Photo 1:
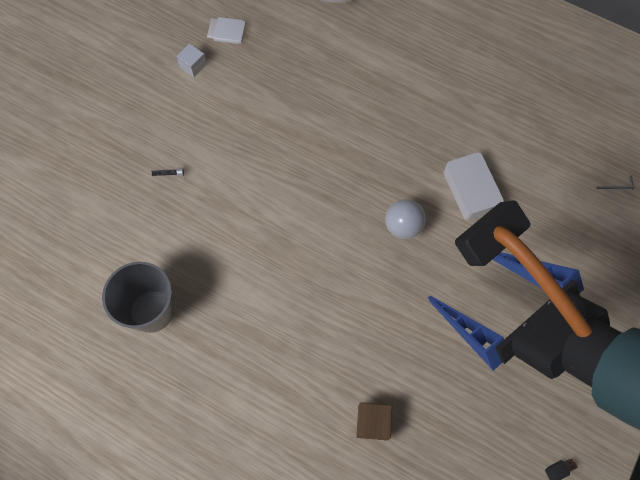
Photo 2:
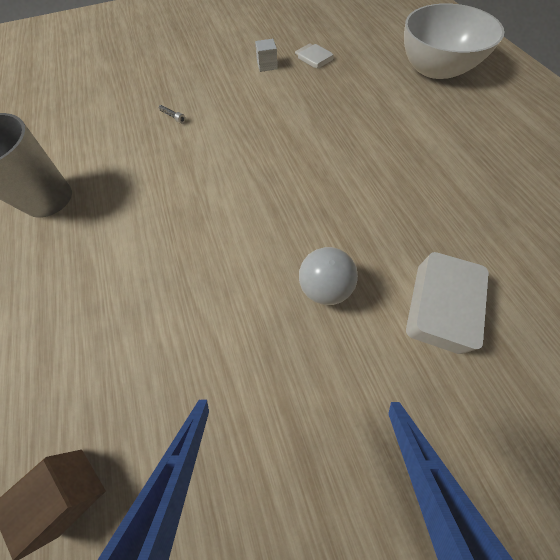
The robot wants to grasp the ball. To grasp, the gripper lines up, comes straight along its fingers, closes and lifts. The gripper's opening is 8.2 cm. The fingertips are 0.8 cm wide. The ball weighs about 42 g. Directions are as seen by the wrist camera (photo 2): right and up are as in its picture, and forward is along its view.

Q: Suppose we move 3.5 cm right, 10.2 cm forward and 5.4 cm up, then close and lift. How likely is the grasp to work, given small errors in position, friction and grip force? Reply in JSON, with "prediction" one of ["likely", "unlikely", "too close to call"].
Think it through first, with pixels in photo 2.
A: Open fingertips: (283, 284) and (383, 283)
Their height above the table: 3.9 cm
Way in: clear.
The fingers overlap it by 0.7 cm from their tips.
They meet a corner or a slope.
That's too steep for friction to hold.
Answer: {"prediction": "unlikely"}
